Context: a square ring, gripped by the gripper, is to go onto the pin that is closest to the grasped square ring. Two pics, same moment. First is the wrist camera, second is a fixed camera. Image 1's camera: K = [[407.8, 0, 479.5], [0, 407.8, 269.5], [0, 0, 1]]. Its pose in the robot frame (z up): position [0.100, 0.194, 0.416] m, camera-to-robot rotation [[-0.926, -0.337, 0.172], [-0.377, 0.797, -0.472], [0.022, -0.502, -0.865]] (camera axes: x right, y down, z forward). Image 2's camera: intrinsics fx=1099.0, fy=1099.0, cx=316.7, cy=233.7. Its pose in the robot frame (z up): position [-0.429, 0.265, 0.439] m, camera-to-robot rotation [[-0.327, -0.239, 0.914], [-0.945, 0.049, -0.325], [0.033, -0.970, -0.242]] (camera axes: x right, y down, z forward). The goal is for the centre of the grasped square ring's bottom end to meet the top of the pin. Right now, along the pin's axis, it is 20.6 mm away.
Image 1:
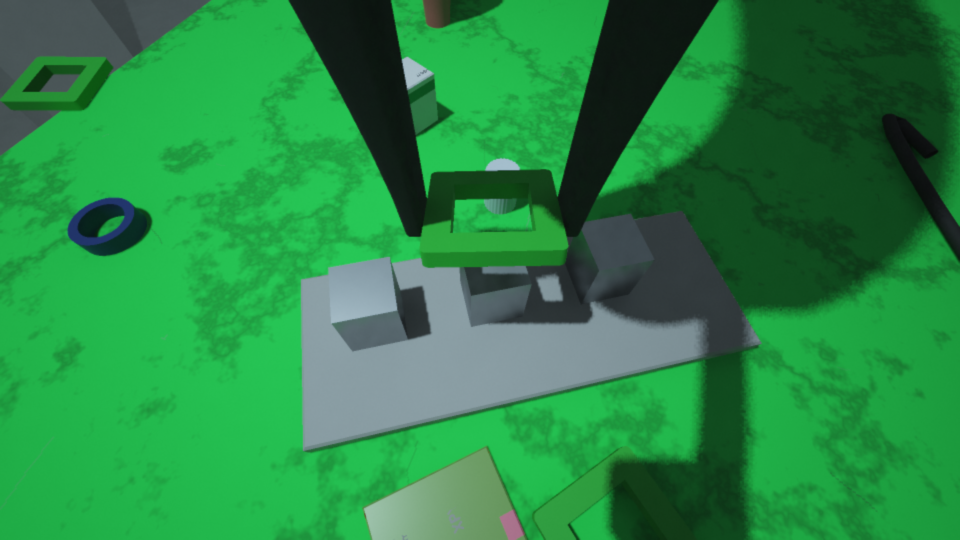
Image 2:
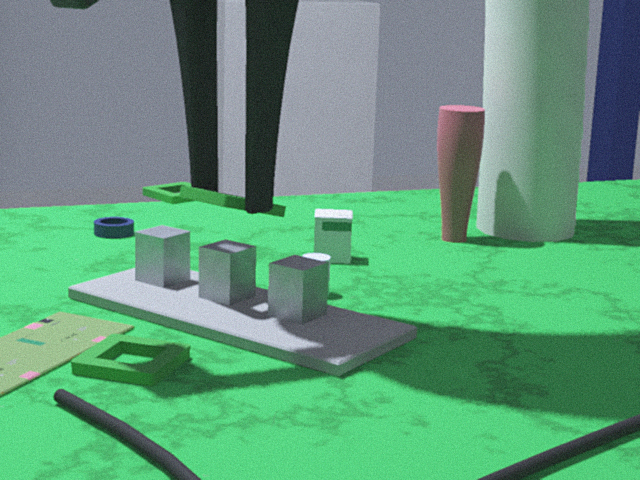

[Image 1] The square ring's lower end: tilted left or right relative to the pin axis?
right

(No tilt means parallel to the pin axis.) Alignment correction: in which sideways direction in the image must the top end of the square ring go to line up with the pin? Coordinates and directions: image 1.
Right
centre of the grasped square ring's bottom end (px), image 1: [492, 221]

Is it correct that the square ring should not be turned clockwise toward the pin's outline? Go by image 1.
Yes

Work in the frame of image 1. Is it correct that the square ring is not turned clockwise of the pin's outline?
No
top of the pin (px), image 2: [227, 246]

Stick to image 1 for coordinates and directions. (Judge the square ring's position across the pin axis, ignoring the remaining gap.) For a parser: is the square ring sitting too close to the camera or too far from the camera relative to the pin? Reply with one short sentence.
It is too far from the camera.

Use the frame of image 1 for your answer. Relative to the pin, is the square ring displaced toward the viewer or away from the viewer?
Away from the viewer
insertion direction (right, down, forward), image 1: [-0.02, 0.50, 0.86]
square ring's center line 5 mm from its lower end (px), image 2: [233, 198]
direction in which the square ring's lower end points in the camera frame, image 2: [-0.19, 0.98, 0.04]
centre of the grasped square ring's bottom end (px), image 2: [231, 207]

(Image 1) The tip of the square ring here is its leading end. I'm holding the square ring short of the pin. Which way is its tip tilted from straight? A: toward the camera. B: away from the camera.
A

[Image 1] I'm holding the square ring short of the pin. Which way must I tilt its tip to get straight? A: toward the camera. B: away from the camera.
B
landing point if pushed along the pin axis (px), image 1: [489, 255]
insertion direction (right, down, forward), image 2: [-0.03, 0.97, 0.24]
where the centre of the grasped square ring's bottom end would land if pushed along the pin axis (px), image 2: [231, 244]
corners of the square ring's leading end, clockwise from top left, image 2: [177, 196], [237, 207], [285, 217], [224, 207]
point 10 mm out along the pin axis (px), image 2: [228, 228]
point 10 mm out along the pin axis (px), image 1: [495, 248]
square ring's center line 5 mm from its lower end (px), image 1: [492, 209]
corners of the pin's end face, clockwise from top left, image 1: [458, 244], [515, 234], [531, 284], [471, 295]
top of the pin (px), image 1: [494, 263]
